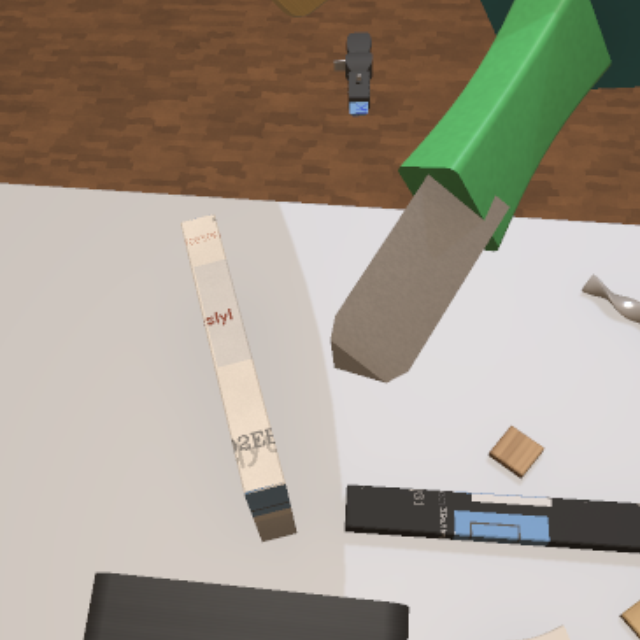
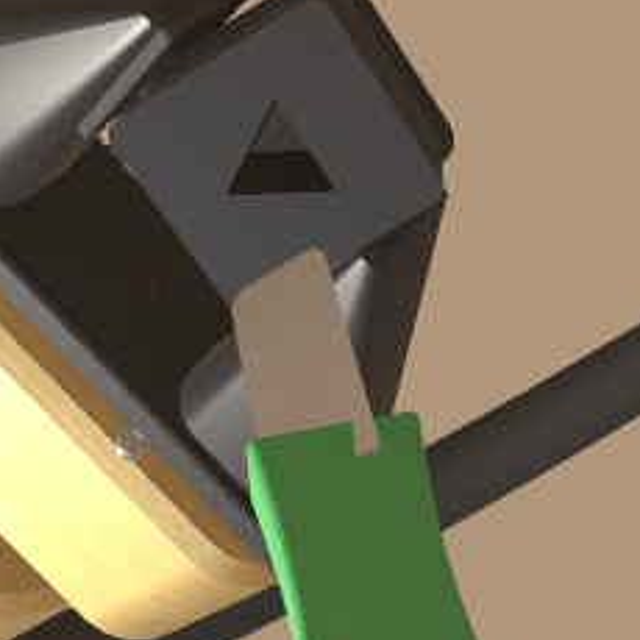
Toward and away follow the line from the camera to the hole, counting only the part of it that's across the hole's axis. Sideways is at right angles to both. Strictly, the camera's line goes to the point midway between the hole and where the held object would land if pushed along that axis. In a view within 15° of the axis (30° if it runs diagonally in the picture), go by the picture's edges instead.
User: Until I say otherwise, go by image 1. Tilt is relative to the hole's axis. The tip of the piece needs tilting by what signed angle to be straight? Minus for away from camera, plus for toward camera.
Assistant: +3°

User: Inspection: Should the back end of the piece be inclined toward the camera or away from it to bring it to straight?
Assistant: The back end should be inclined 3° away from the camera.

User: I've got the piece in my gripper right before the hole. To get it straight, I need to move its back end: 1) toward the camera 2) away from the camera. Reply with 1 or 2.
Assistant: 2

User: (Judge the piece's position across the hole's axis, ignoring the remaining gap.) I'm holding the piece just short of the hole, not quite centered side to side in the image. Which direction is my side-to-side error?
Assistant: Rightward.

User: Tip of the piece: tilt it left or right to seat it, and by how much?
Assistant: Right by 27°

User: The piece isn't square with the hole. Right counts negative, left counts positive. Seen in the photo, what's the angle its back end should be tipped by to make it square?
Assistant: 27°

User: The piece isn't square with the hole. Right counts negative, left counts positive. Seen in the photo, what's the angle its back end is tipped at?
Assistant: -27°
